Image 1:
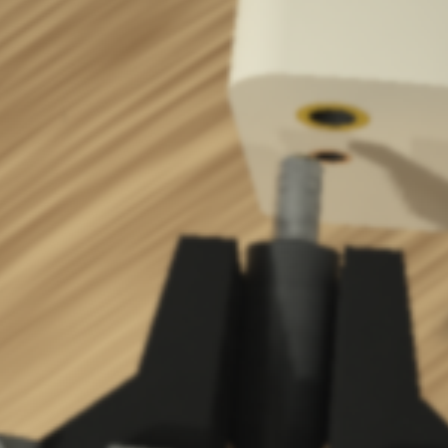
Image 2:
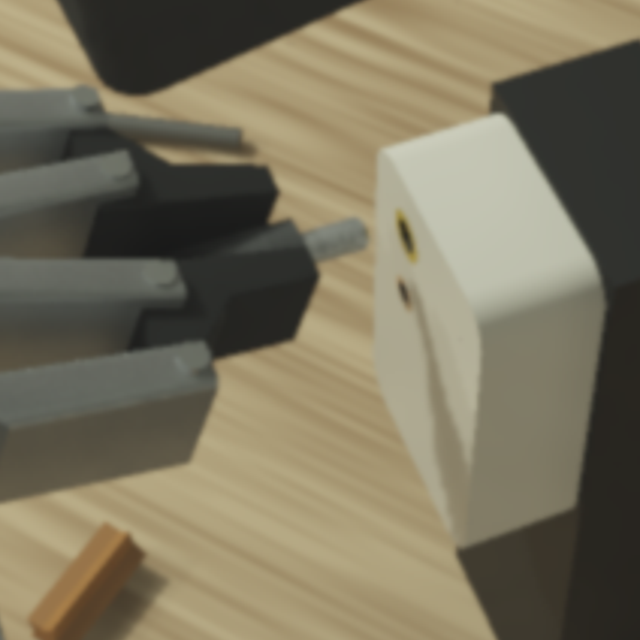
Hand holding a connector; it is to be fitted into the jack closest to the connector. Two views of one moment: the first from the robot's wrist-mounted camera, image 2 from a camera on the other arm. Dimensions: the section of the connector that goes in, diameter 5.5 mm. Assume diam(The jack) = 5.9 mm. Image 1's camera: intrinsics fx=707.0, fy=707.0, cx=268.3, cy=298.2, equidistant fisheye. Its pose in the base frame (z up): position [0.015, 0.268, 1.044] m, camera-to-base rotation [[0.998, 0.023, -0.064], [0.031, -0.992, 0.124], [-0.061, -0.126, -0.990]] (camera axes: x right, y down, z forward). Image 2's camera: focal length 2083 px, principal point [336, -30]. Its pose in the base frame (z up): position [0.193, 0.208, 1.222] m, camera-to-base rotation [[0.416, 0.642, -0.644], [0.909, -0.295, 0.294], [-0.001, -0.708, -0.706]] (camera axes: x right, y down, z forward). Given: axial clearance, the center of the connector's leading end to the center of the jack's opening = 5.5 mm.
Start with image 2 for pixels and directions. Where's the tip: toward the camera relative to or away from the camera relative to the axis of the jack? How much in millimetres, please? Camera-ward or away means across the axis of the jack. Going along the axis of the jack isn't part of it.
away, 2.2 mm
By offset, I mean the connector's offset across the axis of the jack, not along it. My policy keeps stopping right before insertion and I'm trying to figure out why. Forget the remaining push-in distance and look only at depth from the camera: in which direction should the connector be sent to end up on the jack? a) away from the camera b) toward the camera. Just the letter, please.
b
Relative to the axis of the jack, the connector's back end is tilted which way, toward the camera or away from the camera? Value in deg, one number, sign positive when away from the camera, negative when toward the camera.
-1
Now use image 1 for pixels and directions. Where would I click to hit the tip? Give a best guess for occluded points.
[300, 159]
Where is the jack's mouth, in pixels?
[332, 117]
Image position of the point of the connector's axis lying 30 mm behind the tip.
[279, 419]
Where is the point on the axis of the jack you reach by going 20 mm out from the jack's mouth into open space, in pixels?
[321, 283]
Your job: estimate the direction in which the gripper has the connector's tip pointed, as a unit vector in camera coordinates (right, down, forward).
[0.08, -0.99, 0.14]
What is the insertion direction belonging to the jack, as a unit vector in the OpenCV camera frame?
[0.08, -0.99, 0.12]
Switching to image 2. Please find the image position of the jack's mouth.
[406, 236]
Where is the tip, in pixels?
[364, 231]
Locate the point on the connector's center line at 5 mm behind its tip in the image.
[334, 240]
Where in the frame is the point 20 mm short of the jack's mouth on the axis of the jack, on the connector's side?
[285, 275]
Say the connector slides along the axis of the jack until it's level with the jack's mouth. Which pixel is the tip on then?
[397, 220]
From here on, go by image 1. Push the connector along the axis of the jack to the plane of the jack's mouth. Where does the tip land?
[303, 116]
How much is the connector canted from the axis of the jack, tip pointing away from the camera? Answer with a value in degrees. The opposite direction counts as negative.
1
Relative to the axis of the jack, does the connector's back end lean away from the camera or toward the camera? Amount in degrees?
toward, 1°
